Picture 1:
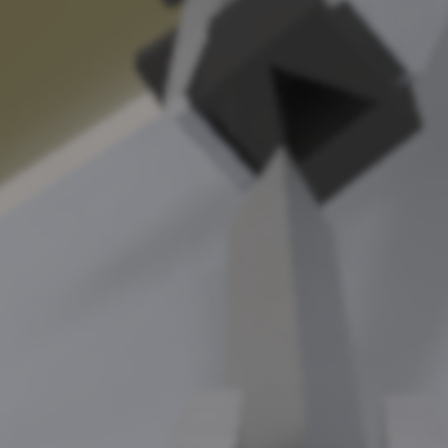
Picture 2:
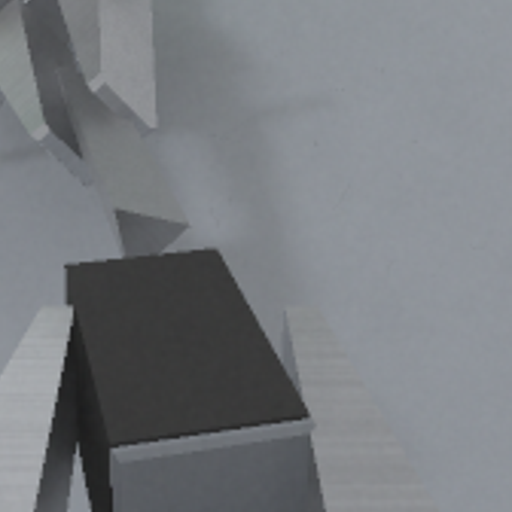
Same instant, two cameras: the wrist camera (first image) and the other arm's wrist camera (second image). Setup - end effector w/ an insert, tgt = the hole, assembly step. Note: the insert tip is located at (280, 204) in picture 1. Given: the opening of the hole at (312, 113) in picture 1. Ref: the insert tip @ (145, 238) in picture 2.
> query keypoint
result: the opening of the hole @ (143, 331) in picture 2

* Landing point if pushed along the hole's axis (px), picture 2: (180, 319)
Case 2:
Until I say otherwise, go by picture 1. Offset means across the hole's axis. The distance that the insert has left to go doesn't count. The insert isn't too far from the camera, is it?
Yes, it is.
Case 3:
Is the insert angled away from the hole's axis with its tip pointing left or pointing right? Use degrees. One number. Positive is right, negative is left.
-1
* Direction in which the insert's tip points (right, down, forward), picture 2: [0.22, 0.29, -0.93]
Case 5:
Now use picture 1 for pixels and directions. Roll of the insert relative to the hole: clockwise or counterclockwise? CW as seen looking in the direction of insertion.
Clockwise
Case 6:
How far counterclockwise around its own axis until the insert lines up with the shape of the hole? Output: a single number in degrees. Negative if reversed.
41
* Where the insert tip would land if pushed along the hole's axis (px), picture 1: (277, 130)
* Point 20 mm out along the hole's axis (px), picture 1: (318, 172)
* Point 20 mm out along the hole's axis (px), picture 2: (117, 259)
